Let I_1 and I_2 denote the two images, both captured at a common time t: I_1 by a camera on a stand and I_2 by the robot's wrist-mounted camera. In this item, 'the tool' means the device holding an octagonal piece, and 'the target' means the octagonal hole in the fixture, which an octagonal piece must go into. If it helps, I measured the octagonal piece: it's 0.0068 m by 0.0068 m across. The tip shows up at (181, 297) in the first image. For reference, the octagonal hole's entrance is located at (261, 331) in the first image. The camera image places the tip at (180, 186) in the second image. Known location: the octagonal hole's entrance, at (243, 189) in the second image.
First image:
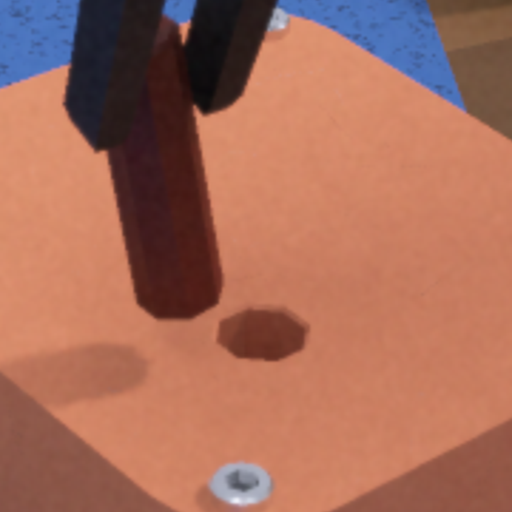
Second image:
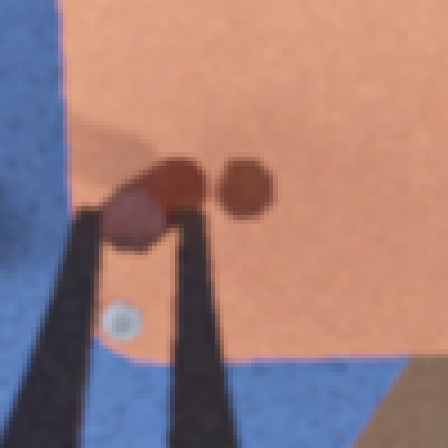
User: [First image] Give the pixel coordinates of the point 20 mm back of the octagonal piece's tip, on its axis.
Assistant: (143, 95)

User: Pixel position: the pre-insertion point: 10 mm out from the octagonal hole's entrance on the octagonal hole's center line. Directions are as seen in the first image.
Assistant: (267, 232)

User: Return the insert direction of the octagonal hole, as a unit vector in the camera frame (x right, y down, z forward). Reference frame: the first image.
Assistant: [-0.07, 0.82, 0.57]

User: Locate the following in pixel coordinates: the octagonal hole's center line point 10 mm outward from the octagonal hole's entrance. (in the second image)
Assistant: (245, 206)

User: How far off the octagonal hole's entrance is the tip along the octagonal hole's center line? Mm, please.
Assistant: 5.6 mm

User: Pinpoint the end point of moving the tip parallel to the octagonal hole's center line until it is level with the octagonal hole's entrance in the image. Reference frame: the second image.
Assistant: (181, 177)

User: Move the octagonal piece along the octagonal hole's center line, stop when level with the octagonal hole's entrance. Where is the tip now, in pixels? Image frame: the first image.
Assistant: (179, 353)

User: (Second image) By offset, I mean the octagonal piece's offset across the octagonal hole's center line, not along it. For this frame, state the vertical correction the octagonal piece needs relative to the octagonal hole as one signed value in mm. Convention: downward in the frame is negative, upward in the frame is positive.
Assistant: -1.5 mm

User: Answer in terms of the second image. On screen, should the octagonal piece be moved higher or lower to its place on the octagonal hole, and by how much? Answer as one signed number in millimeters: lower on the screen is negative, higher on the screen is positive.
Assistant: -1.5 mm

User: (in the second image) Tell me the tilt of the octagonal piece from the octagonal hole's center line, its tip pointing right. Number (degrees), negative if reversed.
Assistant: 10

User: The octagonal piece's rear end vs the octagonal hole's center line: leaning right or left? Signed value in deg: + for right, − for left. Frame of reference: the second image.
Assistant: -10

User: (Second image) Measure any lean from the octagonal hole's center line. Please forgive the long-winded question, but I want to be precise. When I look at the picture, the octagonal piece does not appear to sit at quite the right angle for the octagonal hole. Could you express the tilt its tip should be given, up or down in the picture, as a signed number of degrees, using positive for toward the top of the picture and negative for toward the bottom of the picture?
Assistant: +3°

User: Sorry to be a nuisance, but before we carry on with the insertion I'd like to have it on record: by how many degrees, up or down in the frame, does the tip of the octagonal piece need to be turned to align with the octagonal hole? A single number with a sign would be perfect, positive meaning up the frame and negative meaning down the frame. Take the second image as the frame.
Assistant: +3°

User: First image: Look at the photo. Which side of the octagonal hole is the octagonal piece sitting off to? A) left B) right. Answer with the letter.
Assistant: A

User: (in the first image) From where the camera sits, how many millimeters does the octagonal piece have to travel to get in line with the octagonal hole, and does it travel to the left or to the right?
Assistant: 6.7 mm, to the right

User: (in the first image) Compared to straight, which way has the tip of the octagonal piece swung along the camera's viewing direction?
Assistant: Away from the camera

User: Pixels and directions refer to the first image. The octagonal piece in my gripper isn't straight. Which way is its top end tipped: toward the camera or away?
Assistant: Toward the camera.
